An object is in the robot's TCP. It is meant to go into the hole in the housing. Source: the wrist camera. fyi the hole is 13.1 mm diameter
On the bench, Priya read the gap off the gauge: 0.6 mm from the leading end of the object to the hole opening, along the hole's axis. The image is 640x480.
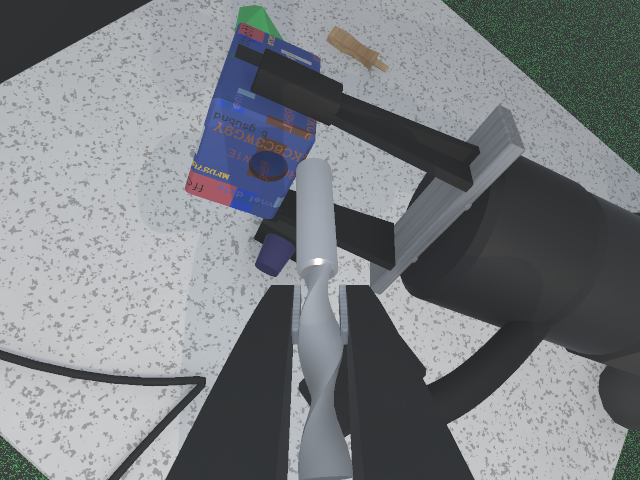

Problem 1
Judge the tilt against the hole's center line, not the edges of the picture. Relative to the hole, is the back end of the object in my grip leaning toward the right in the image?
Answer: Yes

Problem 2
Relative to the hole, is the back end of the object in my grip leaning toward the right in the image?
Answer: Yes

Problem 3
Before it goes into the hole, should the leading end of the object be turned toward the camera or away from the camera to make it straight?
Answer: away

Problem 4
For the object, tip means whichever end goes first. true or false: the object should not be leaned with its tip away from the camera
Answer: false

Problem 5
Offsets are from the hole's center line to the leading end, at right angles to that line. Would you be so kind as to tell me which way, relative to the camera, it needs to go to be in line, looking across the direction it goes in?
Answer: Away from the camera

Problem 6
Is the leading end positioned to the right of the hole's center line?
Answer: yes
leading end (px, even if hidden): (313, 168)
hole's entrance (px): (268, 166)
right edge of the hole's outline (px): (288, 169)
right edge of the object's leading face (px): (327, 169)
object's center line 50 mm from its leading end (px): (318, 302)
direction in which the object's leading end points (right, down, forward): [-0.04, -0.80, 0.60]
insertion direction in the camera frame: [0.03, -0.75, 0.66]
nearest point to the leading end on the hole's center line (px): (268, 167)
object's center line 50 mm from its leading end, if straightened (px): (305, 295)
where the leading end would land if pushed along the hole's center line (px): (313, 167)
